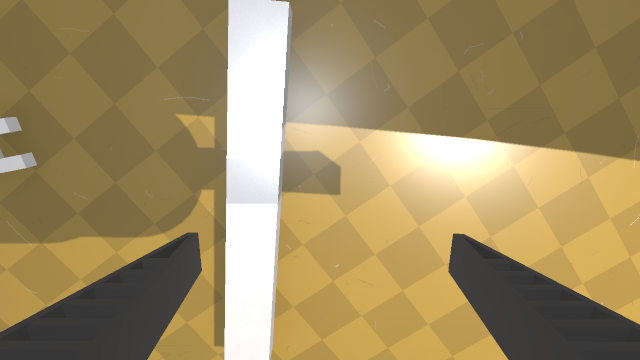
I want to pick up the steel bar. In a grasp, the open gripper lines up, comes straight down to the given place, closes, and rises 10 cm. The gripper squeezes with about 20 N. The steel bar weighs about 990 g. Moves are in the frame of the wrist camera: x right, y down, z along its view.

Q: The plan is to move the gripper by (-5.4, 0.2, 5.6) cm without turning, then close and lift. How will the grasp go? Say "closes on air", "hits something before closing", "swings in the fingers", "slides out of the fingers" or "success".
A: closes on air

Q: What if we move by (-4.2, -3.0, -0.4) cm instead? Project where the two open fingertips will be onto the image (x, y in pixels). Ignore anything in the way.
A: (79, 169) and (338, 170)

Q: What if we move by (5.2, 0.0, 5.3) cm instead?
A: (335, 229) and (509, 230)

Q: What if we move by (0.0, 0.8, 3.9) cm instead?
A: (229, 251) and (419, 252)

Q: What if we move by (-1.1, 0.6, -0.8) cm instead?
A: (159, 274) and (426, 275)

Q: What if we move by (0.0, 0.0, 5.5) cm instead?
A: (237, 229) and (409, 230)

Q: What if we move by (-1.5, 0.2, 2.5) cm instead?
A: (187, 244) and (394, 245)

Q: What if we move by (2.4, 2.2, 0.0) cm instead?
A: (264, 312) and (514, 313)
